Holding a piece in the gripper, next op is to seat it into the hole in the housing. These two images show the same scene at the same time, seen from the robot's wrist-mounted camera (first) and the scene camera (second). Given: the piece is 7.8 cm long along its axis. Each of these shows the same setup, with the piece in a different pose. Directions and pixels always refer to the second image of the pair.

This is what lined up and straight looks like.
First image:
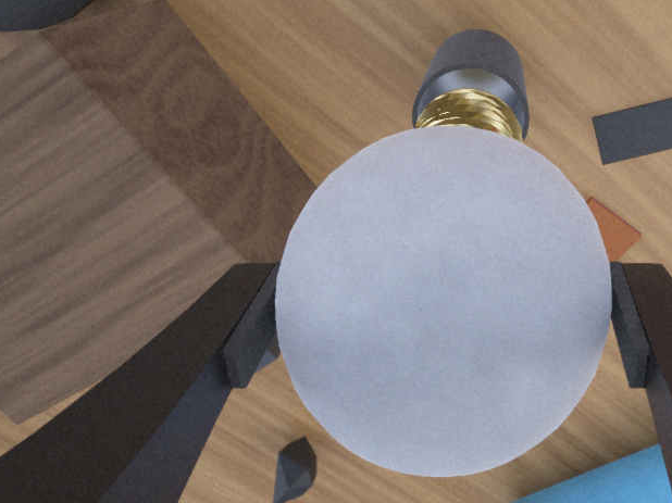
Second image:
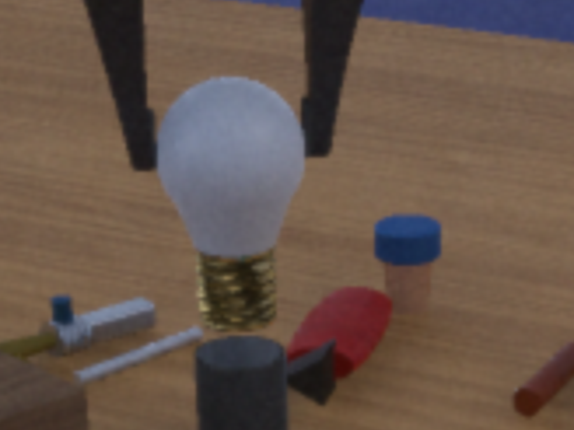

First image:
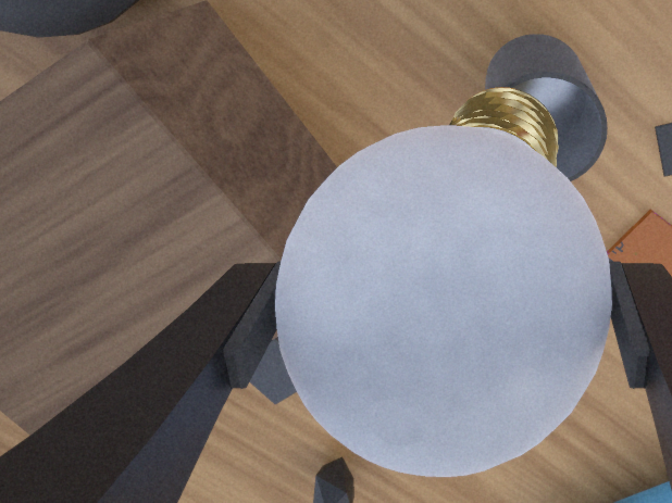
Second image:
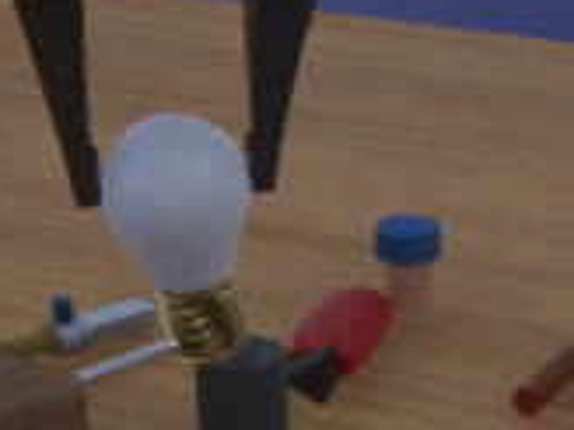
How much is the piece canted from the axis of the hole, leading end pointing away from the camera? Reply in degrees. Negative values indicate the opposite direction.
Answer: +2
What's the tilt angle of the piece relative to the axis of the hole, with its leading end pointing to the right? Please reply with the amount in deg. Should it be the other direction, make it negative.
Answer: +9
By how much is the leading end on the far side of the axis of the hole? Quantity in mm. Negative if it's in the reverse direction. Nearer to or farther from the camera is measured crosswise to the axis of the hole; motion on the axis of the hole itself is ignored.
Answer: -1
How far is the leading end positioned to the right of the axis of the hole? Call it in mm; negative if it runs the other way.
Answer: -9
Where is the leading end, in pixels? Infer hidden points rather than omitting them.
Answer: [210, 349]
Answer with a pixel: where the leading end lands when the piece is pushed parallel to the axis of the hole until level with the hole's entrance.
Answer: [211, 354]
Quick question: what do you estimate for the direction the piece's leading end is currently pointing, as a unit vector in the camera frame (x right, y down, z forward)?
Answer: [0.17, 0.85, 0.49]

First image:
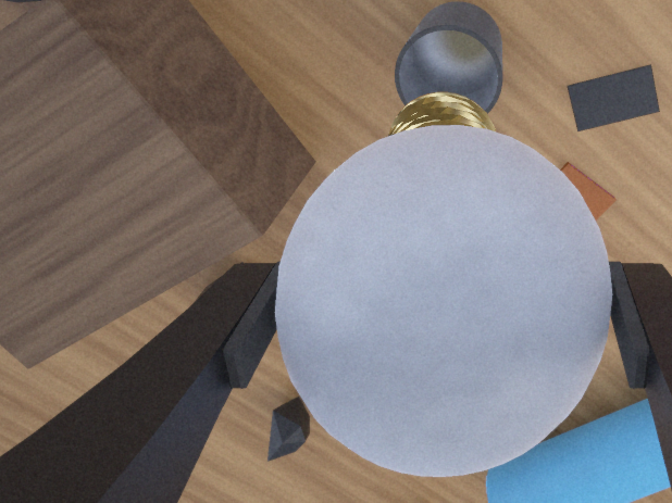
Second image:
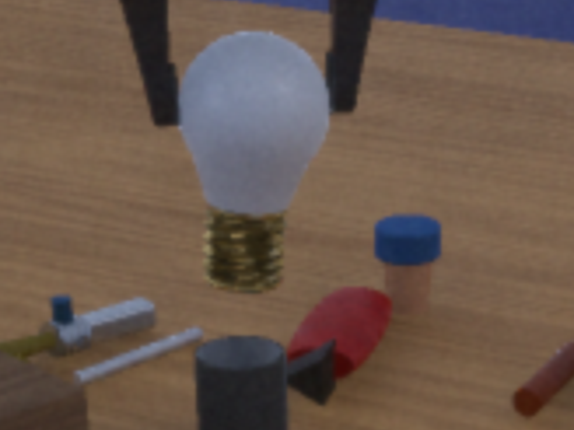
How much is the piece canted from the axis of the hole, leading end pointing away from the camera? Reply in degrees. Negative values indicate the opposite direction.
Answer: -2
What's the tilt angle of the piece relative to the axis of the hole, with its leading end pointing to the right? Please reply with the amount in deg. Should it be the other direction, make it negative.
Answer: -6
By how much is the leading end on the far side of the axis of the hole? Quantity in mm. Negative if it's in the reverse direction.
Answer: -7
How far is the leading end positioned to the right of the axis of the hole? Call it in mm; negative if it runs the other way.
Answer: +2
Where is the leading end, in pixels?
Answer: [241, 281]
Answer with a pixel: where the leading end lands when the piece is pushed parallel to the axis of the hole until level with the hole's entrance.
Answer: [245, 360]
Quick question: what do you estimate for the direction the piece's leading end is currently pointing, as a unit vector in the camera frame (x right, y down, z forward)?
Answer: [-0.09, 0.90, 0.43]
